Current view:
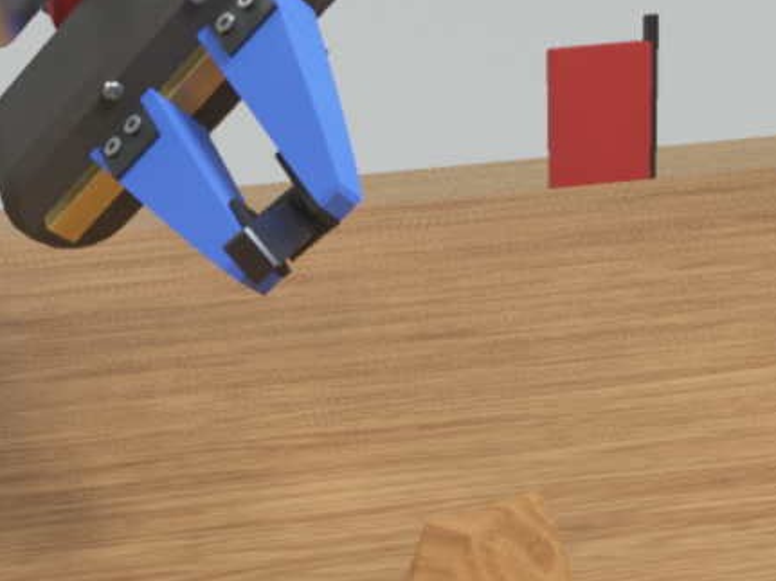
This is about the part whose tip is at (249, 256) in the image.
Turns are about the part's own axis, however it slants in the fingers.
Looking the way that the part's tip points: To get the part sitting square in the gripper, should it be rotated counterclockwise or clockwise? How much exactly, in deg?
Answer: 5° clockwise
